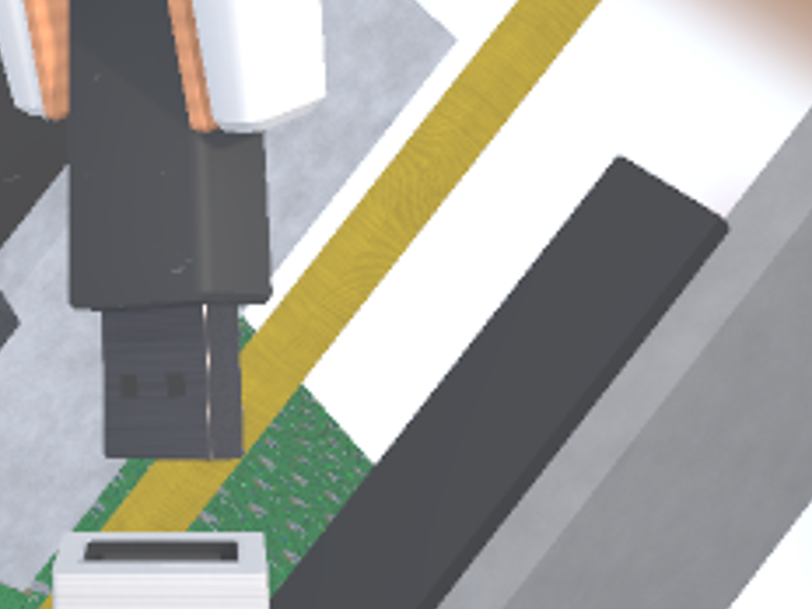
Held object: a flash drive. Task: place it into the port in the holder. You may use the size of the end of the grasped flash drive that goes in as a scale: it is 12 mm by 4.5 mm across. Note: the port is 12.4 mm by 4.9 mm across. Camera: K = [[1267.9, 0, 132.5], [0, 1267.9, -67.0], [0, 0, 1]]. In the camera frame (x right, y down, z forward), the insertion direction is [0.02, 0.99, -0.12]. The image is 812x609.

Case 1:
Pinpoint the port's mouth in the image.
[161, 551]
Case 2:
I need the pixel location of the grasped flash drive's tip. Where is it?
[172, 458]
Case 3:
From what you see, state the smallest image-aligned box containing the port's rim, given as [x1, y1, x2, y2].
[81, 540, 238, 563]
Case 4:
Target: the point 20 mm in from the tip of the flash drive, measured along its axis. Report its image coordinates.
[166, 211]
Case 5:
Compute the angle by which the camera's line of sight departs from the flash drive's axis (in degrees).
87
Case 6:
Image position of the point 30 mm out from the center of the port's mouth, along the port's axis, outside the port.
[151, 174]
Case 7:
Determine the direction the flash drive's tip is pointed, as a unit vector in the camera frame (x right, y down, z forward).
[0.02, 0.94, -0.34]
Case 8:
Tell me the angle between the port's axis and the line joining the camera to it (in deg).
71
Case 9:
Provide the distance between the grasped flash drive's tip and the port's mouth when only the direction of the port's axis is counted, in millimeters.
7
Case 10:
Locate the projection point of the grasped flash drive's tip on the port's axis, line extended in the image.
[158, 462]
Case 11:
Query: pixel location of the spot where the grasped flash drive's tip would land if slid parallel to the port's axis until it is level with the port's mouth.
[174, 546]
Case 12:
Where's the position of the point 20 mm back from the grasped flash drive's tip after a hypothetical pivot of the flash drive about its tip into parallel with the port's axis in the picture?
[165, 210]
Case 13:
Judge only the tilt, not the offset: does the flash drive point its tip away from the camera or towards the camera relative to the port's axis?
Towards
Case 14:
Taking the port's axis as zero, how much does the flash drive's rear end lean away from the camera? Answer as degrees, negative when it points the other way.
13
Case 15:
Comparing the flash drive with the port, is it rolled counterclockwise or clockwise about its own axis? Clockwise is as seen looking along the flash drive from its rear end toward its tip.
Clockwise
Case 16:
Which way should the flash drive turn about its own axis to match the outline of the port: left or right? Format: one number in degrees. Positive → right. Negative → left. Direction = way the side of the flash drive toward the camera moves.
40
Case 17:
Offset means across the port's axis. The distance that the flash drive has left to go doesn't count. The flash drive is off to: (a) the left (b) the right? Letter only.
b
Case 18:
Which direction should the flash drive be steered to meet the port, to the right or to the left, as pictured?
It should be steered to the left.
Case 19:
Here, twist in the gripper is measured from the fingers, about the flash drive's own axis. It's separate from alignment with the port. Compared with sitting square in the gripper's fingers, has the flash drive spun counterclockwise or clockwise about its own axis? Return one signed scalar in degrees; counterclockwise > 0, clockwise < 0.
7
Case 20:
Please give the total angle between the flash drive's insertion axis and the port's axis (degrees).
13
